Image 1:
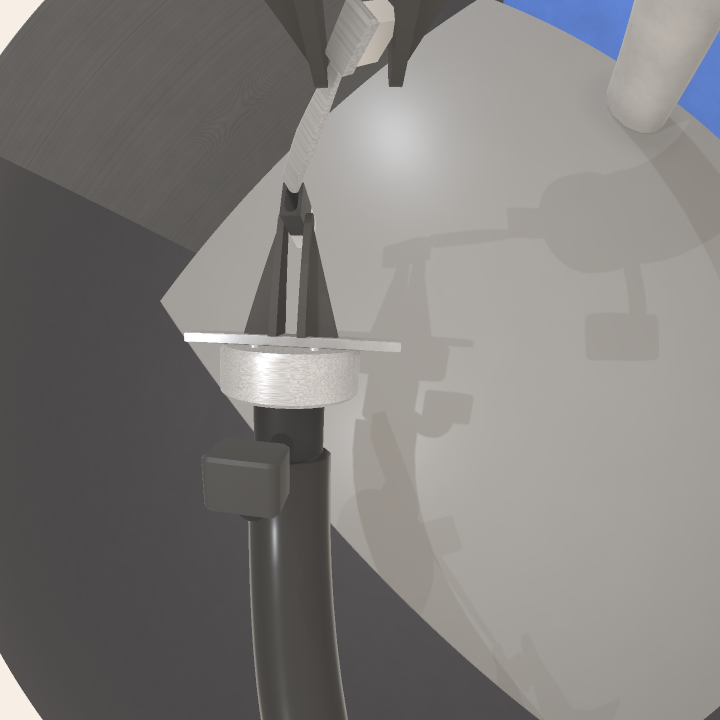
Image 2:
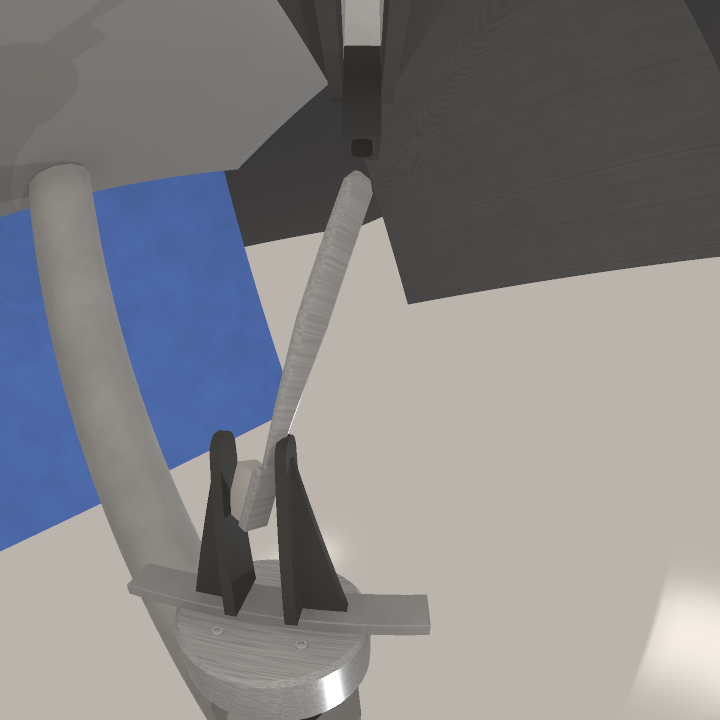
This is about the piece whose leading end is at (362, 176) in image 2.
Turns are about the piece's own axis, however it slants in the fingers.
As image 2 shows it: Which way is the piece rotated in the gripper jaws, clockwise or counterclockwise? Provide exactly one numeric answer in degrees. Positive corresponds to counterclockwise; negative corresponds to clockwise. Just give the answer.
30.4
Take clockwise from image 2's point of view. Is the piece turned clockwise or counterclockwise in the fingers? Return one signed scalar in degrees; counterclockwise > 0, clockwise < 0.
30.4
